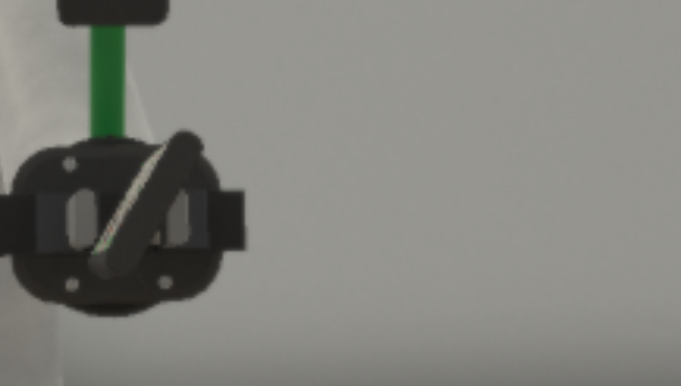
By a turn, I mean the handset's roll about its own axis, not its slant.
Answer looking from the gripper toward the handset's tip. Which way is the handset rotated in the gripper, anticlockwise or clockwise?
anticlockwise
